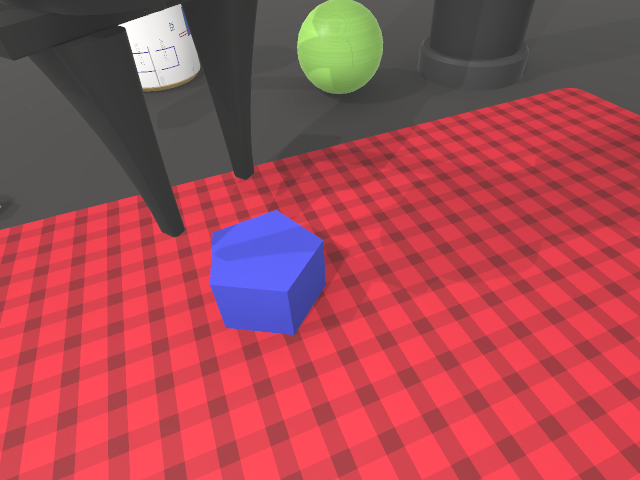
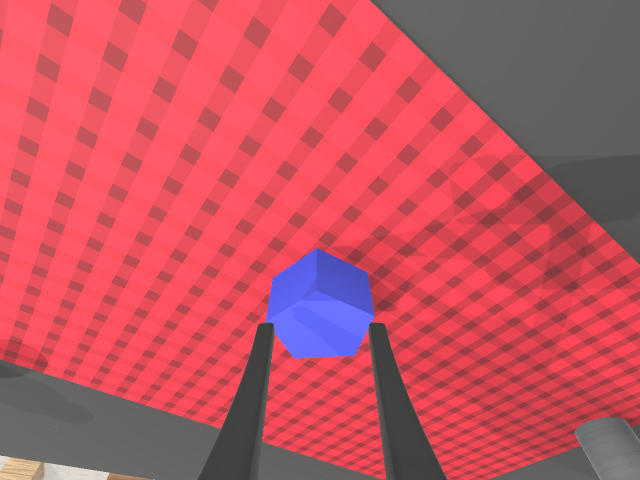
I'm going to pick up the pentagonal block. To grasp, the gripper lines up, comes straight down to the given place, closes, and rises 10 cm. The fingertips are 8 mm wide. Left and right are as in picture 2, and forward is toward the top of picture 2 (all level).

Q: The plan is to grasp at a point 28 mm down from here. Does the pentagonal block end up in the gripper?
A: No
